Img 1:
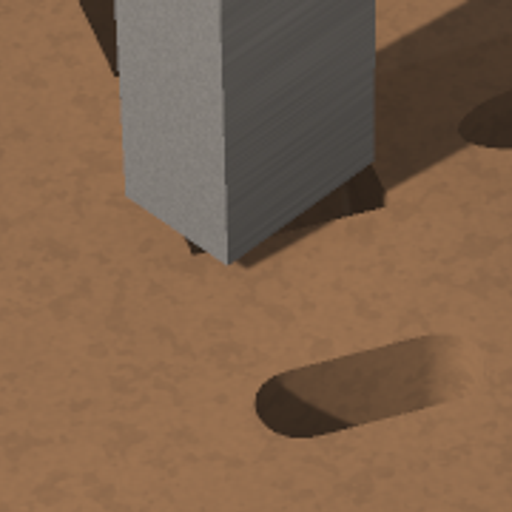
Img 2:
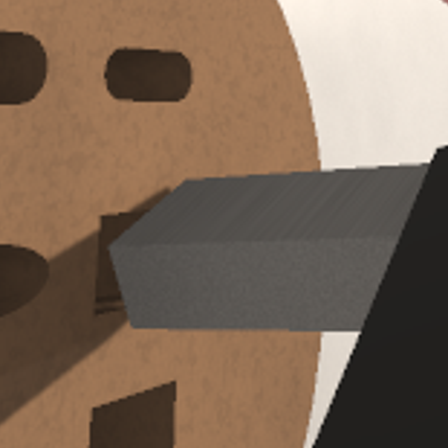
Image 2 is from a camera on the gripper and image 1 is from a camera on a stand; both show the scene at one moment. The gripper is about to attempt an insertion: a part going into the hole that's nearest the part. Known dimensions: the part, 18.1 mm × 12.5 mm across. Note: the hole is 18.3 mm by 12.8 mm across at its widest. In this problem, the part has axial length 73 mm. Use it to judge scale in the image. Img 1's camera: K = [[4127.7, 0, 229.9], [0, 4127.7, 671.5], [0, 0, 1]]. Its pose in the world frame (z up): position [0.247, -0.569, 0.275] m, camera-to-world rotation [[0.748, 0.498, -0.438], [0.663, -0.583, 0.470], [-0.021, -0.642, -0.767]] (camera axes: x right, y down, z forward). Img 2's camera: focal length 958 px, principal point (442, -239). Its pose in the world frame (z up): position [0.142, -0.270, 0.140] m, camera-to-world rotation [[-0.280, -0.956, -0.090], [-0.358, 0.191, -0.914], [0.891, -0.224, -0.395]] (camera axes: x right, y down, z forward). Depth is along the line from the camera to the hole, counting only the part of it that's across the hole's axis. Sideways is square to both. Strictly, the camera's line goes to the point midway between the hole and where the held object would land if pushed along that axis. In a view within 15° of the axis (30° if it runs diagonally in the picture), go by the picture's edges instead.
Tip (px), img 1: (250, 178)
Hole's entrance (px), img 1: (269, 182)
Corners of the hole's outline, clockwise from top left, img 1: (147, 159), (343, 111), (392, 205), (192, 255)
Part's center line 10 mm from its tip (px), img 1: (248, 92)
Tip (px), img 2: (160, 250)
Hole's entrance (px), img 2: (142, 256)
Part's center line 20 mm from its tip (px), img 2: (267, 246)
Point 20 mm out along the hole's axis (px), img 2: (249, 253)
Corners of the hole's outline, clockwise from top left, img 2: (100, 215), (184, 205), (181, 295), (93, 315)
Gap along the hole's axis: 0.0017 m
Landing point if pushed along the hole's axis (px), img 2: (151, 250)
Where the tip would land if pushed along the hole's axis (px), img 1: (250, 192)

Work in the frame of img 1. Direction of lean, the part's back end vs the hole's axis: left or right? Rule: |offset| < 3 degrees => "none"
none

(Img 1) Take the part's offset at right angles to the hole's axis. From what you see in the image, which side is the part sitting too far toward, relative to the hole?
The left

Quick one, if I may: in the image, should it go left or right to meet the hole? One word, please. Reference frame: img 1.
right

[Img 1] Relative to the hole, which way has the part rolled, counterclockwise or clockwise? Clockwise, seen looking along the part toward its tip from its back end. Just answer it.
Counterclockwise

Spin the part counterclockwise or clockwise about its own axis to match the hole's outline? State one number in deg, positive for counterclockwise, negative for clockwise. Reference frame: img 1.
-26.4

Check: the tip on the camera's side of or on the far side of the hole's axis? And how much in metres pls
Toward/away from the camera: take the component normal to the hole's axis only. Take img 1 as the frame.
0.0012 m to the camera's side

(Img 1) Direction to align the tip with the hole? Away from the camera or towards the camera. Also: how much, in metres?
0.0012 m away
